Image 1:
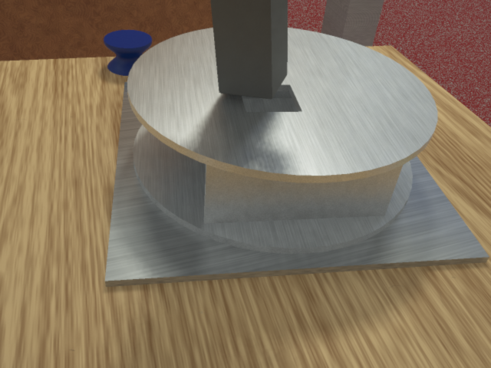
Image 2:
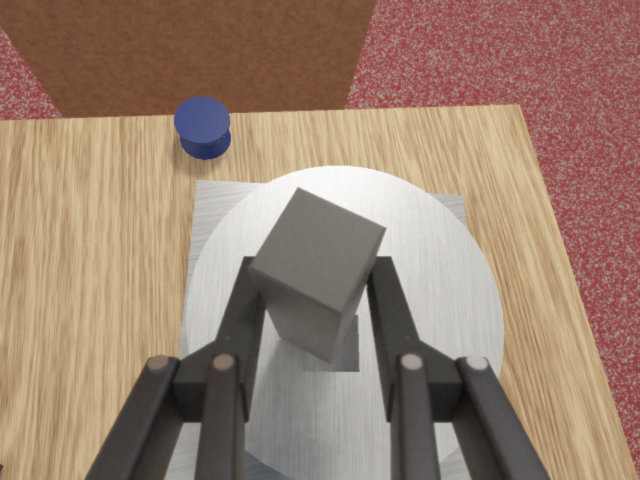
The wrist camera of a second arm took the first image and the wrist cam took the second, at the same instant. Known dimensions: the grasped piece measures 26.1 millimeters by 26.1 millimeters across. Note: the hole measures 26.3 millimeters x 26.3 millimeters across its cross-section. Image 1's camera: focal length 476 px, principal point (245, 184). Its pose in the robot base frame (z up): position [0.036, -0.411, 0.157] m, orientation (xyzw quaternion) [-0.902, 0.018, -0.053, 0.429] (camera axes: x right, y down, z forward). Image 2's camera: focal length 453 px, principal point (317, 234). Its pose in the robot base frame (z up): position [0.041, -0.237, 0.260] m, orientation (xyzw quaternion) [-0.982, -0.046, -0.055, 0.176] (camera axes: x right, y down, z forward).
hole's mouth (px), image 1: (269, 97)
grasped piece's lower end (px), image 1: (254, 84)
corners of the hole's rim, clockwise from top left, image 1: (238, 84), (290, 84), (302, 111), (246, 112)
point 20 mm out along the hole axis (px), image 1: (274, 58)
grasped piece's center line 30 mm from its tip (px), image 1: (251, 23)
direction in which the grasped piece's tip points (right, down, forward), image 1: [0.05, 0.79, 0.61]
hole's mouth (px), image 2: (331, 342)
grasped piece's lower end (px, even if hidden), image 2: (318, 325)
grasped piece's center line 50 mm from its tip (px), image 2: (318, 298)
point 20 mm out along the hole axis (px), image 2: (338, 336)
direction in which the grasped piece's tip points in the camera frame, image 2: [0.00, 0.38, 0.93]
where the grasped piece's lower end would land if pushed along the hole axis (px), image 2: (317, 326)
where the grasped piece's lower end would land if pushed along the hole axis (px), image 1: (253, 90)

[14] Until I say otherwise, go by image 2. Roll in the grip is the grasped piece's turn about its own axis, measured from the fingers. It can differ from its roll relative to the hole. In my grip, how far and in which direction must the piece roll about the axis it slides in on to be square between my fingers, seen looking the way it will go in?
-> 28° counterclockwise

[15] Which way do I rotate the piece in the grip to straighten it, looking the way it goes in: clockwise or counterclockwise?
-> counterclockwise

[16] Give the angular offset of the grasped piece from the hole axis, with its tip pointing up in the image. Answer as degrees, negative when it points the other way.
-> -2

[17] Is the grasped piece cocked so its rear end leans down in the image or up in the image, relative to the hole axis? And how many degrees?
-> up, 2°

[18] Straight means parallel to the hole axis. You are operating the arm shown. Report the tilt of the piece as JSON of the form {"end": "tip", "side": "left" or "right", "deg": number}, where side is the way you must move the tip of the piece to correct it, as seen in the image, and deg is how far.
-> {"end": "tip", "side": "left", "deg": 7}

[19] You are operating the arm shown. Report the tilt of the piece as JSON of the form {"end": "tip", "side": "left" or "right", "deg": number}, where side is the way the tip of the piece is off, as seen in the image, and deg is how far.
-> {"end": "tip", "side": "right", "deg": 7}

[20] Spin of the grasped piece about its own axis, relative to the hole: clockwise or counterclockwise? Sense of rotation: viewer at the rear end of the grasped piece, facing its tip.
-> clockwise

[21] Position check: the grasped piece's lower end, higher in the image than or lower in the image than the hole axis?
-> higher
